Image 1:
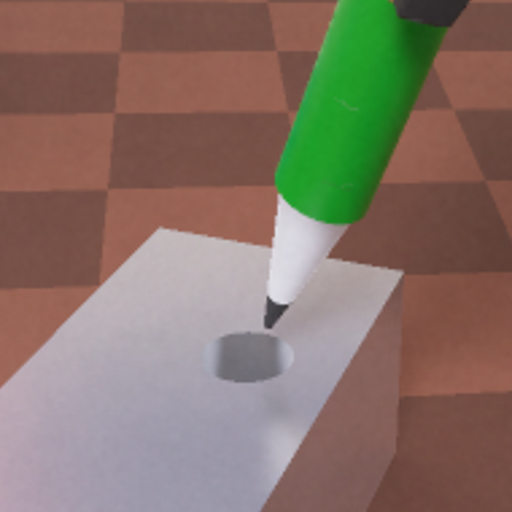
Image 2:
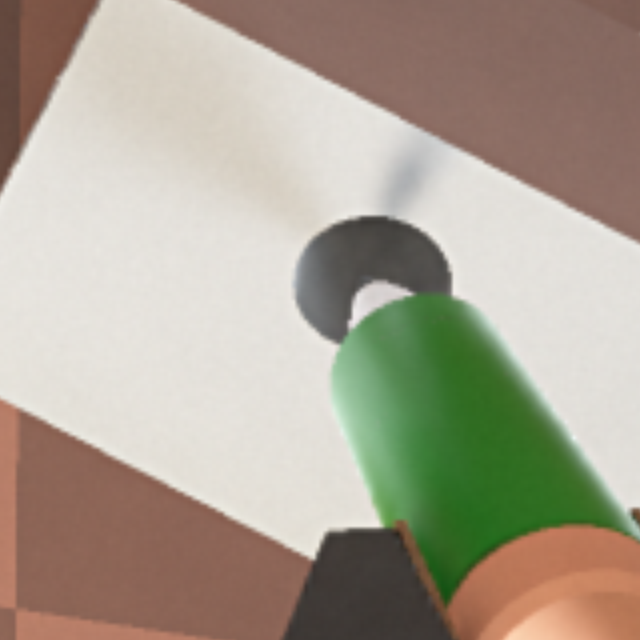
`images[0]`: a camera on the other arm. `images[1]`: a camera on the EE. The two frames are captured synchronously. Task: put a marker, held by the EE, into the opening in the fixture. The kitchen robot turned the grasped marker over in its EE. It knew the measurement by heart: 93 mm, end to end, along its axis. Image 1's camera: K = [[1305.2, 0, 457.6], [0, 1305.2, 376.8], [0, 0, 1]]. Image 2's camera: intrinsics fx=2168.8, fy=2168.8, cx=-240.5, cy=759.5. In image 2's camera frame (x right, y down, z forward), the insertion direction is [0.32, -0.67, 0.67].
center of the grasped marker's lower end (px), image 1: [268, 325]
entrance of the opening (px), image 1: [247, 356]
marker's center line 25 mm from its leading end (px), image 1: [311, 217]
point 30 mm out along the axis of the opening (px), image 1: [241, 198]
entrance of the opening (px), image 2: [371, 285]
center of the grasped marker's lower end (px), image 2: [365, 283]
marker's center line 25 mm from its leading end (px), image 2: [407, 359]
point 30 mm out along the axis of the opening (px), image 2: [329, 453]
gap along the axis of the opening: 0.59 cm
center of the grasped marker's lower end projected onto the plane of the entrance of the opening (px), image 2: [373, 253]
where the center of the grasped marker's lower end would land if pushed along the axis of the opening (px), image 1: [268, 354]

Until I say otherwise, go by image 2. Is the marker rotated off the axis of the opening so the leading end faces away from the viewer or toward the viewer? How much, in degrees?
18 degrees away

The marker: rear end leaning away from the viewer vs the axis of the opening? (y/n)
no

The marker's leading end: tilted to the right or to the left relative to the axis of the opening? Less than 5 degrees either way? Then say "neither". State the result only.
left

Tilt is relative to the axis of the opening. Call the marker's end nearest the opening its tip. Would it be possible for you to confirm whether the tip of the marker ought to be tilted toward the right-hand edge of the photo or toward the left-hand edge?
It ought to be tilted toward the right-hand edge.

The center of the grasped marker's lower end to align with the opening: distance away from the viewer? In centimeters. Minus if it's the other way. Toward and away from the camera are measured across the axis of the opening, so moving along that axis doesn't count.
0.36

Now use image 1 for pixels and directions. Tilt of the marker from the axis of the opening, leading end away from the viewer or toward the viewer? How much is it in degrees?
14 degrees away

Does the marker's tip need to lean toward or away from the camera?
It needs to lean toward the camera.
